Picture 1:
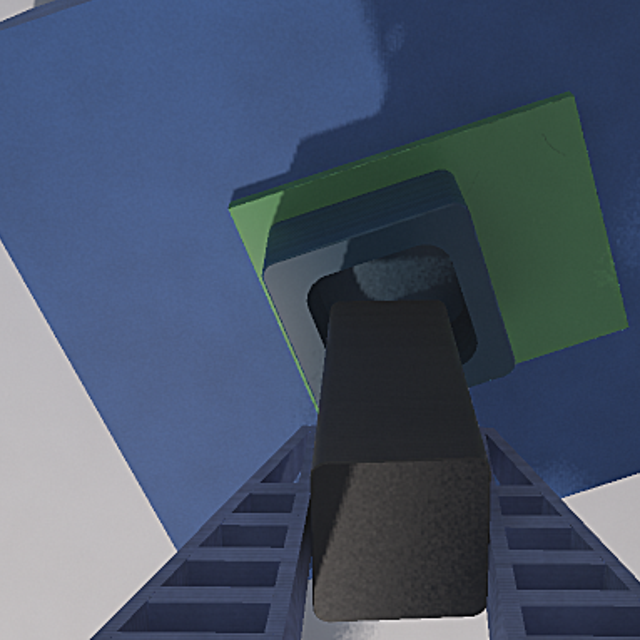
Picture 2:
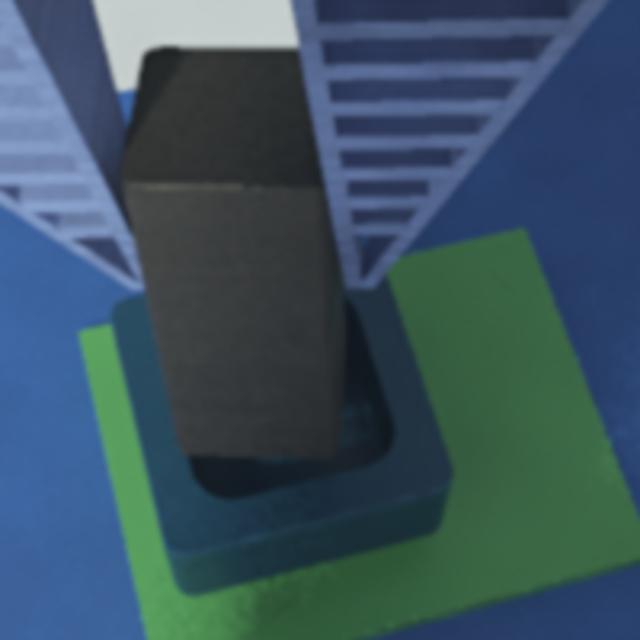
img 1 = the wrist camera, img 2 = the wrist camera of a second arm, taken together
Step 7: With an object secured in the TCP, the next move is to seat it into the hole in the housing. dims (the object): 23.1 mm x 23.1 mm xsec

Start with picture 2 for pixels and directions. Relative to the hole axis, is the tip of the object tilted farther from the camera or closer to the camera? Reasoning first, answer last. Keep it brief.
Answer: If it were straight, the object would be seen about 26° from end-on
It's seen about 36° from end-on
Its rear end leans 36 - 26 = 10° farther from the camera, so its tip points closer to the camera
=> closer
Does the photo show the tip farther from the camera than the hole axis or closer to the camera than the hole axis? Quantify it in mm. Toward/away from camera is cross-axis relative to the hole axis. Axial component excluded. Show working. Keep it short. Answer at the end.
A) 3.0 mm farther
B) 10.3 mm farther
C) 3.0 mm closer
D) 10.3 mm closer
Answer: Picture 2: tip at x=263, y=390, hole at x=277, y=390
Picture 1: tip at x=388, y=354, hole at x=394, y=322
Let g be the gap along the axis, d the offset away from picture 2's camera, and s the offset to the right in picture 2
s ≈ -2.0 mm
In picture 2 it looks 0.1 mm out along the axis: 0.44 g + 0.9 d + 0.01 s = 0.1
In picture 1 it looks 6.0 mm out along the axis: 0.55 g - 0.84 d + 0.02 s = 6.0
Solving: g = 6.4 mm, d = -3.0 mm
=> C
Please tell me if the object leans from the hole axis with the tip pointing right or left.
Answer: right
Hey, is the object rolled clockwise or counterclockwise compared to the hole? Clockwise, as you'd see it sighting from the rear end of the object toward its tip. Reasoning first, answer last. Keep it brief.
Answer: Across its tip, its midline runs from x=184, y=389 to x=343, y=391
Matched to the hole, that would run from x=185, y=409 to x=340, y=372
So it's rolled about 18° clockwise
=> clockwise
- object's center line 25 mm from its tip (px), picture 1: x=393, y=422
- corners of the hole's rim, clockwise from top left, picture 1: x=298, y=284, x=444, y=236, x=483, y=358, x=347, y=402
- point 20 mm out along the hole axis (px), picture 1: x=403, y=384
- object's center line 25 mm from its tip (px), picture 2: x=250, y=277
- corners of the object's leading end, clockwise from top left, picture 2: x=192, y=326, x=346, y=329, x=340, y=459, x=175, y=455
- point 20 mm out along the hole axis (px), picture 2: x=274, y=326
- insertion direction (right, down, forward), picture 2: [-0.03, 0.44, 0.90]
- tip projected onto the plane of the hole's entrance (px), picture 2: x=265, y=409
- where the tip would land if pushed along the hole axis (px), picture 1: x=386, y=336
